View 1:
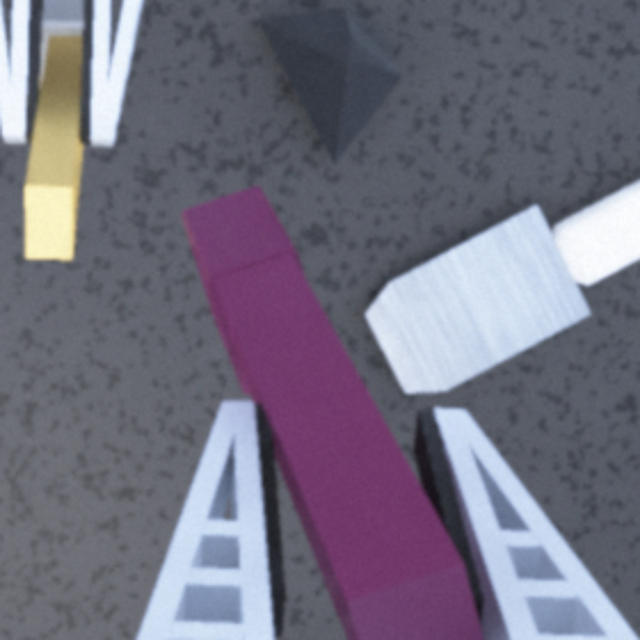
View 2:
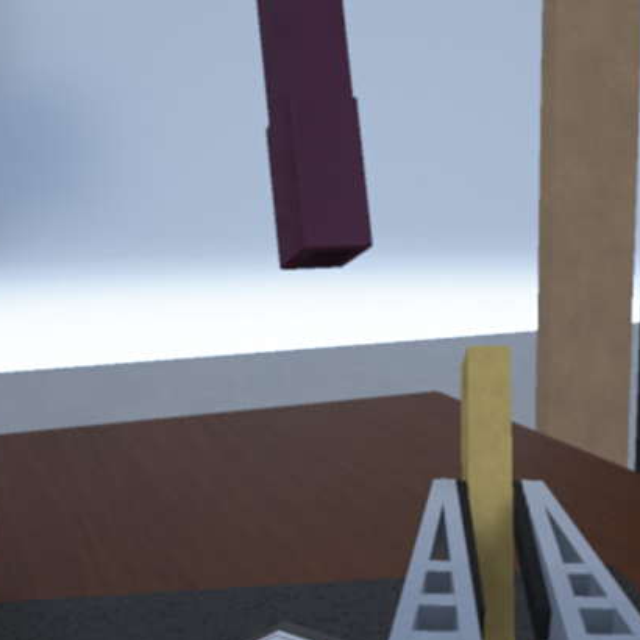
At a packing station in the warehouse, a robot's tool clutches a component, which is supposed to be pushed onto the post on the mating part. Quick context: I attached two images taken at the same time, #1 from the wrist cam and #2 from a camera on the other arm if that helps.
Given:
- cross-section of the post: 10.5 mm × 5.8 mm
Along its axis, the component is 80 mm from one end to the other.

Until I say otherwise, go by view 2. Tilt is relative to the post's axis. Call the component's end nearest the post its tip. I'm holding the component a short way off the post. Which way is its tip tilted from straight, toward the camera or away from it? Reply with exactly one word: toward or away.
away
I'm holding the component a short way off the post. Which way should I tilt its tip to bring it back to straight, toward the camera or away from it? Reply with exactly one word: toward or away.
toward
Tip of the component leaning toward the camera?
No
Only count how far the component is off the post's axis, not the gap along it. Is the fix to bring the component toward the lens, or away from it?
Away from the lens, 5.1 mm.
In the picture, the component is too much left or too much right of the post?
Too much left
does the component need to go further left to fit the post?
no
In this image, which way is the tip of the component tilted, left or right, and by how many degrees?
Right, 7 degrees
